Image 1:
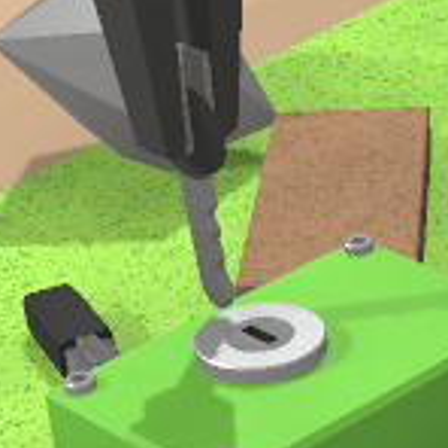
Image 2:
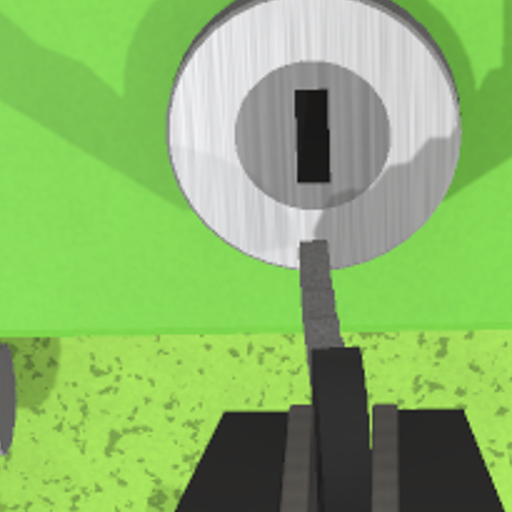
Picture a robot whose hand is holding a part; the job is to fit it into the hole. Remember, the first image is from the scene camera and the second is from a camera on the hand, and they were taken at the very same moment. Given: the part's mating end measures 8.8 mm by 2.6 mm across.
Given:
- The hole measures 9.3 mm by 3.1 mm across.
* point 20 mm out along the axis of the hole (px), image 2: [305, 217]
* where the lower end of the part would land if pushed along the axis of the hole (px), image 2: [313, 252]

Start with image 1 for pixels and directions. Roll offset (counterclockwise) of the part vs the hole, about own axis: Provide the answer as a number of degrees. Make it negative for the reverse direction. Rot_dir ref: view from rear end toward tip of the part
0

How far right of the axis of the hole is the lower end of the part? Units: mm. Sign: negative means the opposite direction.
-7.0

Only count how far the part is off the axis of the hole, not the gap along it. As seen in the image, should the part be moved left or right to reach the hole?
Right

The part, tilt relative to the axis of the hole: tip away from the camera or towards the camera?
away
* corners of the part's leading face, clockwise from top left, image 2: [298, 251], [326, 250], [327, 275], [299, 277]
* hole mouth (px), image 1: [259, 334]
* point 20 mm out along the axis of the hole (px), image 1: [249, 248]
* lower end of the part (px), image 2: [312, 263]
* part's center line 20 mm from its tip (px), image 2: [325, 353]
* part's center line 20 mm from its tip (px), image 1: [206, 222]

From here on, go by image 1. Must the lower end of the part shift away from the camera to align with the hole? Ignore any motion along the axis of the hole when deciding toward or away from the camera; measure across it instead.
no

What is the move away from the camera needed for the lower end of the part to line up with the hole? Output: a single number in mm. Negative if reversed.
-9.6
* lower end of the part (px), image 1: [222, 305]
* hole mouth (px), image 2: [312, 136]
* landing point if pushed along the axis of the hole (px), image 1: [224, 316]
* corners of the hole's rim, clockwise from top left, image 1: [239, 330], [251, 324], [280, 338], [268, 344]

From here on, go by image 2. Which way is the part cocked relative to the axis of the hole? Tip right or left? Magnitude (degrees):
5 degrees left

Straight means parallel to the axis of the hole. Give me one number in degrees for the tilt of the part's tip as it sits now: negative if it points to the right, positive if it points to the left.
+5°
